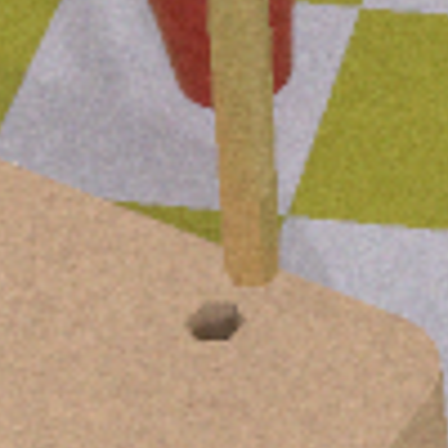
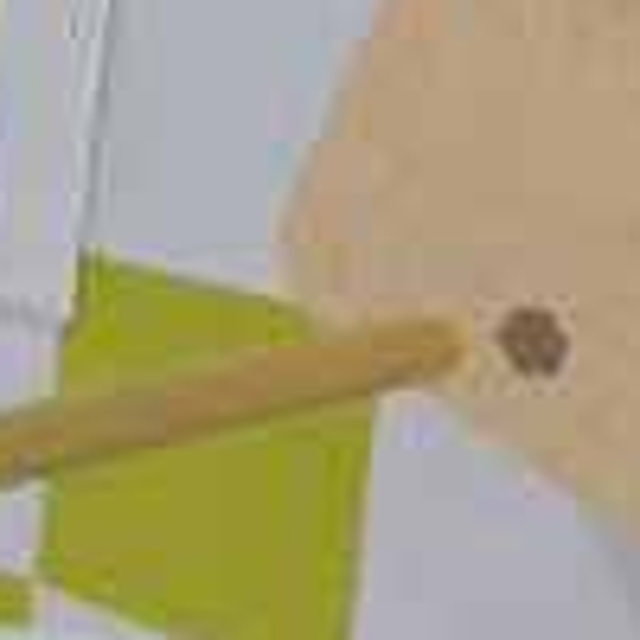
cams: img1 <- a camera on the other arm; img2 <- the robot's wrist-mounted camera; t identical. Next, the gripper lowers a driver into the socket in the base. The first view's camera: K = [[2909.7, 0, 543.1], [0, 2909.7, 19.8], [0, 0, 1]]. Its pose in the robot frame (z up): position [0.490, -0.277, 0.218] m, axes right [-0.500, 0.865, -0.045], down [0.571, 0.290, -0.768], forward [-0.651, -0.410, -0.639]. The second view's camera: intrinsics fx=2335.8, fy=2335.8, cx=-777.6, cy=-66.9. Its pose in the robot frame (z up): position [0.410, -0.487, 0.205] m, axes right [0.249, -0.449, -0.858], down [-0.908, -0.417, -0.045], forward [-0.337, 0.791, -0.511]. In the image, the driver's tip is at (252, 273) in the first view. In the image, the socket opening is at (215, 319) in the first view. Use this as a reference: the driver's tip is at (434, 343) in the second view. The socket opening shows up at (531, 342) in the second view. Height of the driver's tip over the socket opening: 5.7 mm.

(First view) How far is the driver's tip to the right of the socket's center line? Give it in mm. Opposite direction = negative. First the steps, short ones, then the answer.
Tip at (252, 273), socket at (215, 319)
Gap along the axis ≈ 5.7 mm
Pushed straight in, it lands at (259, 317)
Its miss has a component of 44.3 px right
Scale that way ≈ 11.0 px/mm
Offset = 44.3 / 11.0 = 4.0 mm
=> 4.0
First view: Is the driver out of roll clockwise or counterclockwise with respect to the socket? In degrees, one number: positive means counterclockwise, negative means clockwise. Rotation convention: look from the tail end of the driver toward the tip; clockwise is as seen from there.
-3
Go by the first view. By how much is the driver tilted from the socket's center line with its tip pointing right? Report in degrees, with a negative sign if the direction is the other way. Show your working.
Tip at (252, 273)
20 mm back along its center line: (243, 91)
If it were straight, that would be at (227, 107)
The difference has a component of 18.1 px right
At about 11.66 px/mm, that's 18.1 / 11.66 = 1.6 mm
Its tail end leans asin(1.6 / 20) = 5° that way, so its tip points left
=> -5
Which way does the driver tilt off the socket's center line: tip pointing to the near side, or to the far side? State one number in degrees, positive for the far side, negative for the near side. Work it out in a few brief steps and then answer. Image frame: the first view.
If it were straight, the driver would be seen about 46° from end-on
It's seen about 52° from end-on
Its tail end leans 52 - 46 = 6° to the far side, so its tip points to the near side
=> -6
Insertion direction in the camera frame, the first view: [0.05, 0.77, 0.64]
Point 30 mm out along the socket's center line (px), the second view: (282, 361)
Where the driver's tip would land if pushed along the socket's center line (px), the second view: (478, 340)
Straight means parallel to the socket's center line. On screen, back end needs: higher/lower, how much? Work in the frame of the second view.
Higher, 6°
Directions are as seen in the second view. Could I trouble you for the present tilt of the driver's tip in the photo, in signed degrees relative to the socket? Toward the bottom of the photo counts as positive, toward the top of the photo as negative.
-6°
